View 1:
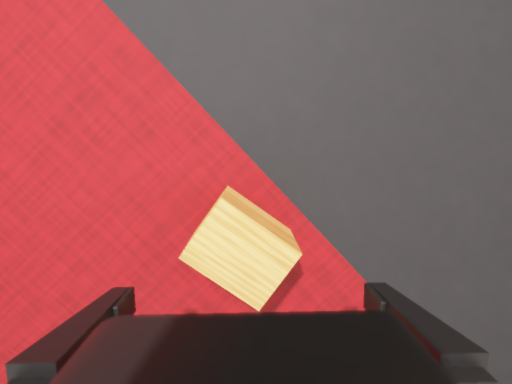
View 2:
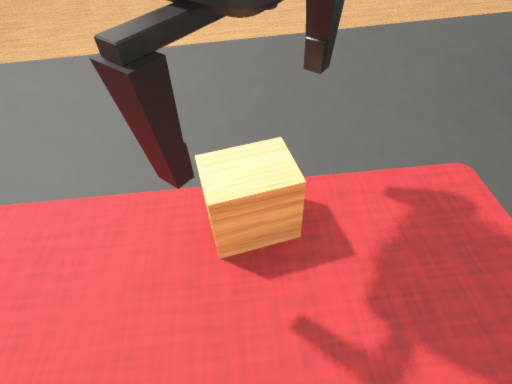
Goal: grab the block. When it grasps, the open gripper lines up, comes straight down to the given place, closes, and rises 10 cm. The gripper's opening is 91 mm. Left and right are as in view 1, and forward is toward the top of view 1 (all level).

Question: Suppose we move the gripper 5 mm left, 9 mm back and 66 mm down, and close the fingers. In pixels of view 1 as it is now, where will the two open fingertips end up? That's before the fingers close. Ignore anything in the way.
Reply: (166, 260) and (315, 258)

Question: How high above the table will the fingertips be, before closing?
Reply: 13 mm

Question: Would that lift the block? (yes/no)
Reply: no

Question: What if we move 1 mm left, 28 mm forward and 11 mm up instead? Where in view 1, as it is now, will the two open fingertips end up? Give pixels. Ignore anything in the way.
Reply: (116, 239) and (376, 235)

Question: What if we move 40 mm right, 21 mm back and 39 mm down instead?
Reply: (238, 298) and (407, 295)
